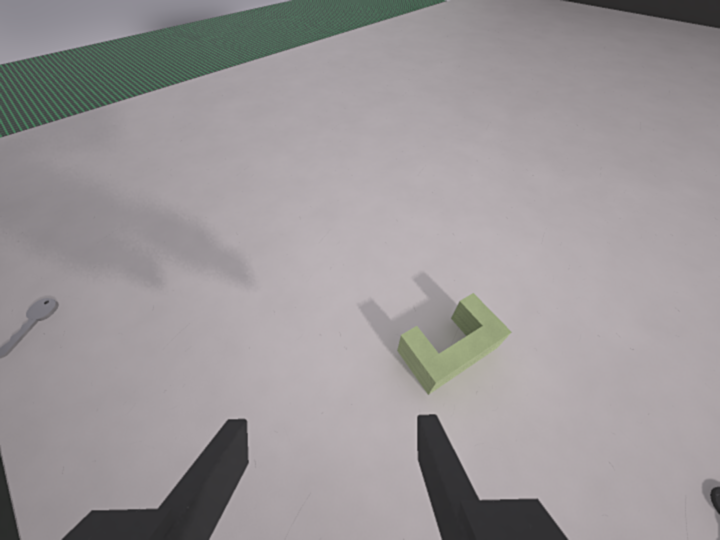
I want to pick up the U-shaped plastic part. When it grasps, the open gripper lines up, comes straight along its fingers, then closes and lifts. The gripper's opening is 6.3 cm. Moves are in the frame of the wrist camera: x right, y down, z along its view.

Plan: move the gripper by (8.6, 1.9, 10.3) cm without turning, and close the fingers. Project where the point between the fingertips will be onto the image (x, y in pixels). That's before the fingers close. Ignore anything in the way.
(465, 384)

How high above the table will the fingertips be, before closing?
1.1 cm

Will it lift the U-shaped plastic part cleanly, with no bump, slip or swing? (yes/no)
no

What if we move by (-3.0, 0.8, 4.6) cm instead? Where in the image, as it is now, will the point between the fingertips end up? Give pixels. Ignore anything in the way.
(284, 402)

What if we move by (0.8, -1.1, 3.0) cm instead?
(356, 379)
